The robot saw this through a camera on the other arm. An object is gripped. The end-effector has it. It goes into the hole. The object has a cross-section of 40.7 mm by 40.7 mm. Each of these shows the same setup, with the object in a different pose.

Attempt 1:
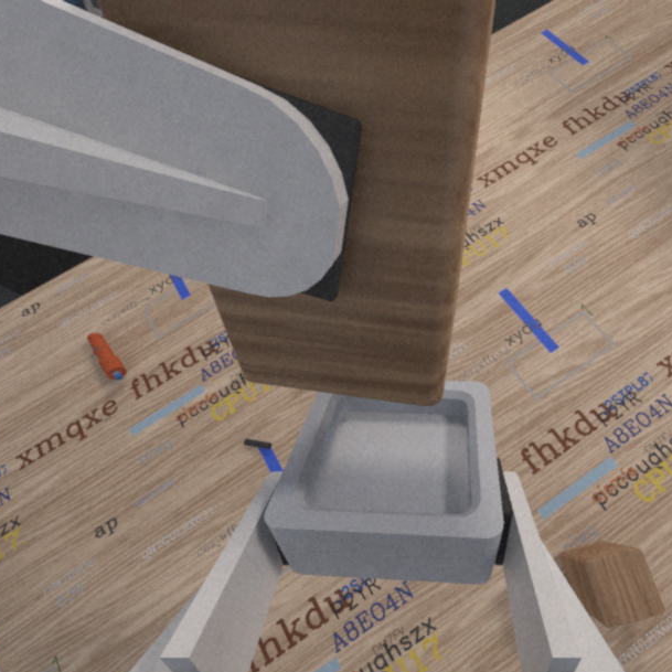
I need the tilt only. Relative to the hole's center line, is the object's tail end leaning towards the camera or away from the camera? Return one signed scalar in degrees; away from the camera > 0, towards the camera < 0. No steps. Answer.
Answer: -4
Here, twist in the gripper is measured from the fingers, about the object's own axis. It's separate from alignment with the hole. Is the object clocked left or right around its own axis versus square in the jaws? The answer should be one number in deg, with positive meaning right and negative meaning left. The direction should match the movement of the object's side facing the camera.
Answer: -2
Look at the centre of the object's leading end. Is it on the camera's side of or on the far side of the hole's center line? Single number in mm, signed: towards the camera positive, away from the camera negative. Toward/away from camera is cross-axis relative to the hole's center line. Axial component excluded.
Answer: -6.6
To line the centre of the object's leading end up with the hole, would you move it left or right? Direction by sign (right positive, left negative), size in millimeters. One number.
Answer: 4.7
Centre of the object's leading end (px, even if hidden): (364, 337)
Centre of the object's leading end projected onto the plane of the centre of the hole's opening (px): (376, 426)

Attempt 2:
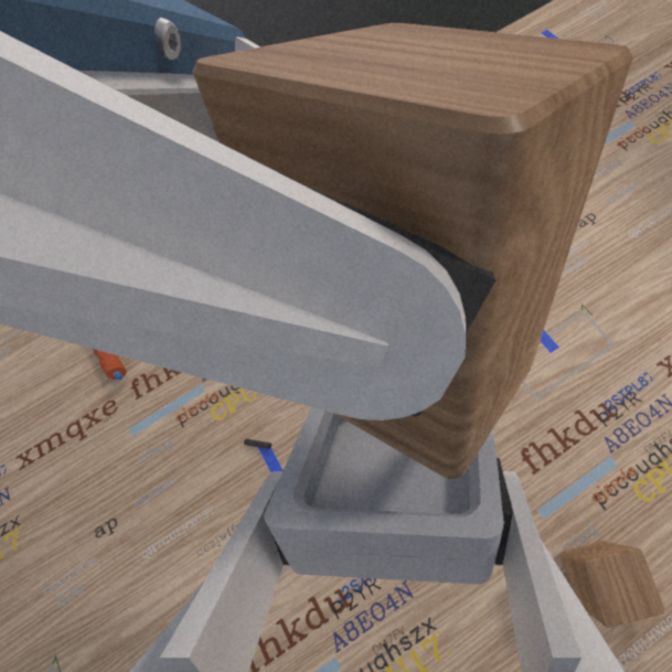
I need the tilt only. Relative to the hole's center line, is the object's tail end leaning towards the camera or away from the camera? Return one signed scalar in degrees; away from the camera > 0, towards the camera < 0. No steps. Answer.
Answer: -10
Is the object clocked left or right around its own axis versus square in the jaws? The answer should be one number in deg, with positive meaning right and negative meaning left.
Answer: -29
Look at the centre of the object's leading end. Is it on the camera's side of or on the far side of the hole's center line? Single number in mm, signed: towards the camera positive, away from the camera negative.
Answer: -2.3
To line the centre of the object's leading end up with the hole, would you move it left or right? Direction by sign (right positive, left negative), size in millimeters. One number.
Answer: -9.1
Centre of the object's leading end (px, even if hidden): (426, 382)
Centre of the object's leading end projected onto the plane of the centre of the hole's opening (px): (427, 432)

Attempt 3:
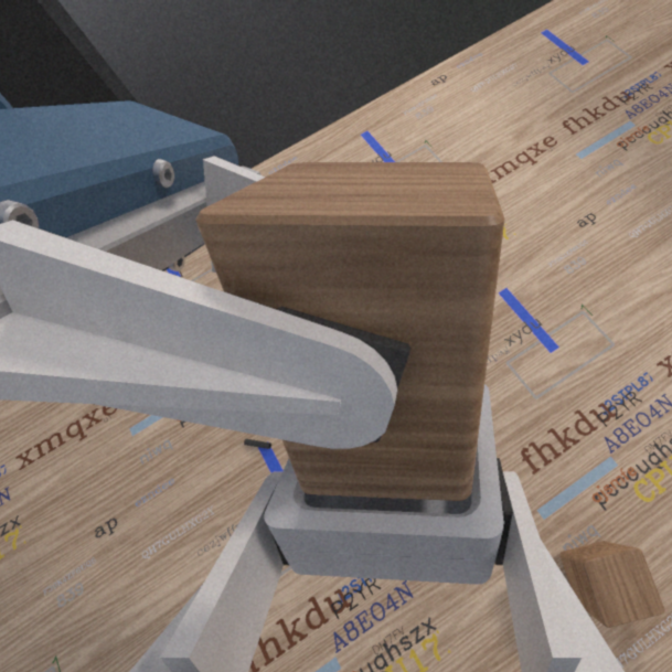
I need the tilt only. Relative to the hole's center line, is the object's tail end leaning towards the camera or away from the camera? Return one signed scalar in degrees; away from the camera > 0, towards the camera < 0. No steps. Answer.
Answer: 0
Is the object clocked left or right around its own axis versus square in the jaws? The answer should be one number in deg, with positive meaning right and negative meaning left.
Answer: 0
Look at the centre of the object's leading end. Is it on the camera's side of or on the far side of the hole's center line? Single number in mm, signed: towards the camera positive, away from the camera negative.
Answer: 0.0
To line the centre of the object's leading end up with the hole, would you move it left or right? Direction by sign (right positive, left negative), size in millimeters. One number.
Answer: 0.0
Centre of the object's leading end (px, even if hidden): (394, 435)
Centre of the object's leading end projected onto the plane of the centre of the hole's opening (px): (395, 440)

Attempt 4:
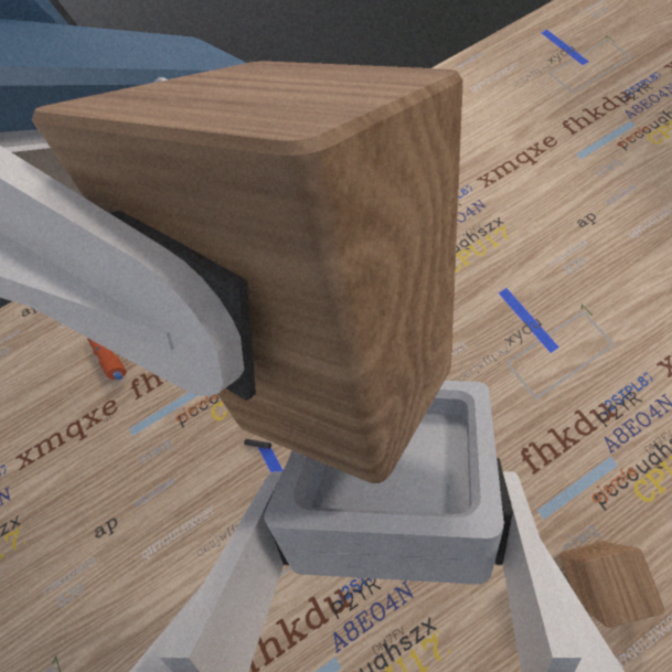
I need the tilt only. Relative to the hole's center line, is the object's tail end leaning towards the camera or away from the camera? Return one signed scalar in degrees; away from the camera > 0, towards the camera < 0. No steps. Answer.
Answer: -8
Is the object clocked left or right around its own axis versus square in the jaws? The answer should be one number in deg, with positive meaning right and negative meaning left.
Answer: 0
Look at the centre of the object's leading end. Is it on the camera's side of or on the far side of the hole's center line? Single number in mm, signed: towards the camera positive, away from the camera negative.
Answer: -4.6
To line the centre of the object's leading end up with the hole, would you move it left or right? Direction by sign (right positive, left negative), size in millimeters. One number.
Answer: 9.6
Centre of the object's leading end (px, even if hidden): (351, 394)
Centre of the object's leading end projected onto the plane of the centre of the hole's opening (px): (359, 434)

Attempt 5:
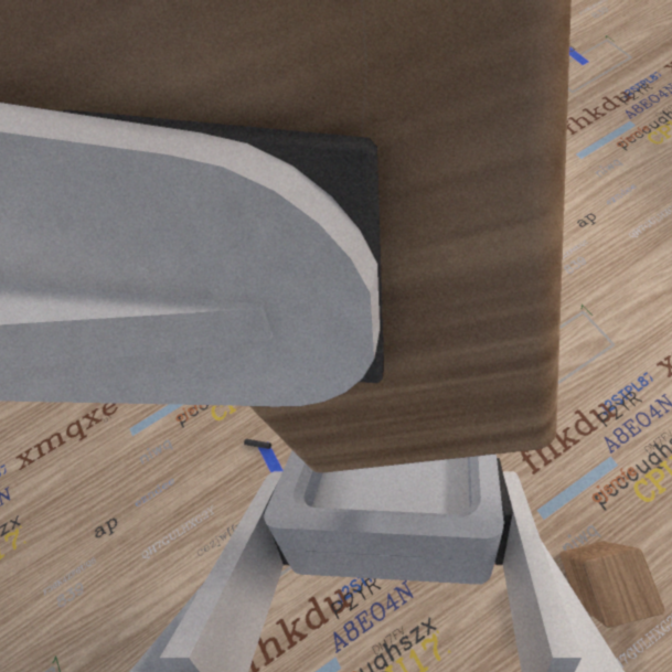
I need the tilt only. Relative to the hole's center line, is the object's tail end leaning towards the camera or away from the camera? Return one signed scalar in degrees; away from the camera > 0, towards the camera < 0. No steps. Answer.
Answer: -8
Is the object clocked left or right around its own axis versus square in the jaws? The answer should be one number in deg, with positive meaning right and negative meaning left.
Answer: 1
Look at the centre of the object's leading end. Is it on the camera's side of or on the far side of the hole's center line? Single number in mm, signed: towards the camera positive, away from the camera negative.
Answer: 13.1
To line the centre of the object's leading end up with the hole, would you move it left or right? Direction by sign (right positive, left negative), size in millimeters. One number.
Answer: -8.2
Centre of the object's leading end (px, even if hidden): (427, 371)
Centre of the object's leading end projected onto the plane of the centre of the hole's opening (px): (428, 477)

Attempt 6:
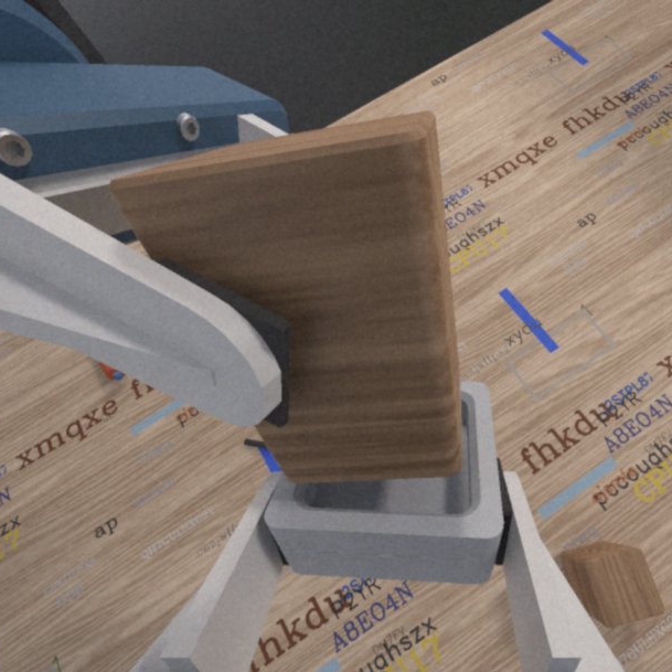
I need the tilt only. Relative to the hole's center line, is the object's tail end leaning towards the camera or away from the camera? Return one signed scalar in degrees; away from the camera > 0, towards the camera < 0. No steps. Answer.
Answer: 2
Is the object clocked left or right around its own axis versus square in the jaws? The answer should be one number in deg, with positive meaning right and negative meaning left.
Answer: 19
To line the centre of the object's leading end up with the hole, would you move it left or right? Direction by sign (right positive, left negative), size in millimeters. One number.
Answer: 2.4
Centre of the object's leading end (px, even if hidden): (383, 418)
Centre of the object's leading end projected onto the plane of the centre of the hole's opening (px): (386, 440)

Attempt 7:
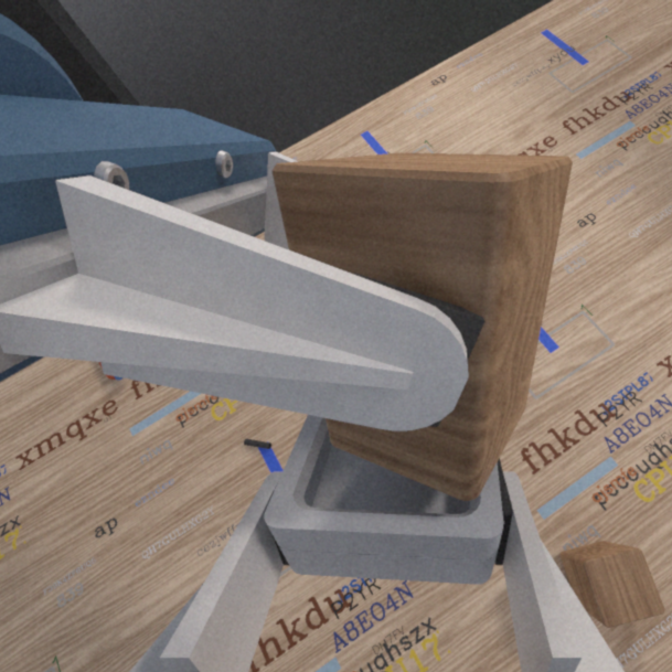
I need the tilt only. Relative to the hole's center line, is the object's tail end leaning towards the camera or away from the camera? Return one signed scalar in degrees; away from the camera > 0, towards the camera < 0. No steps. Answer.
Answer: 5
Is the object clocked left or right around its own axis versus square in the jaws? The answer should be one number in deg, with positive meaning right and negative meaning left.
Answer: -27
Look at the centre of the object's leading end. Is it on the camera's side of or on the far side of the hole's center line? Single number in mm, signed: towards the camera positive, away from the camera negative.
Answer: -1.3
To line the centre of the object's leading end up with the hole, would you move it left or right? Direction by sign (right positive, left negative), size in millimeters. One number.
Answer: -10.7
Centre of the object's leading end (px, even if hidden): (433, 424)
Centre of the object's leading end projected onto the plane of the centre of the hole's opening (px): (433, 435)

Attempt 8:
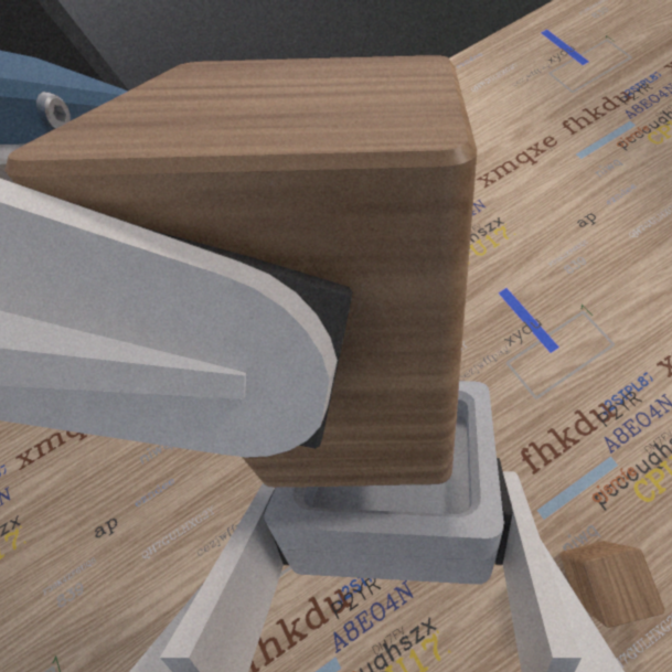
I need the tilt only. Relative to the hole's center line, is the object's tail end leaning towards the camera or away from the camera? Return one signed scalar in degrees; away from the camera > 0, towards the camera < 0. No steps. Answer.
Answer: -10
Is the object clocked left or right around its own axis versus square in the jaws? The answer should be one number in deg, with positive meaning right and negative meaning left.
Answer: 0
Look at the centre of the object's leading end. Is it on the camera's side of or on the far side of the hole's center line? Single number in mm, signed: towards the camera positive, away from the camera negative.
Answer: 2.2
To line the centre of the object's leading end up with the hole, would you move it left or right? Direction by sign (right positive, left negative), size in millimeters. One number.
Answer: 6.7
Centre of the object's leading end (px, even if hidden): (365, 409)
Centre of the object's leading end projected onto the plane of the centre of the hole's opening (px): (371, 450)
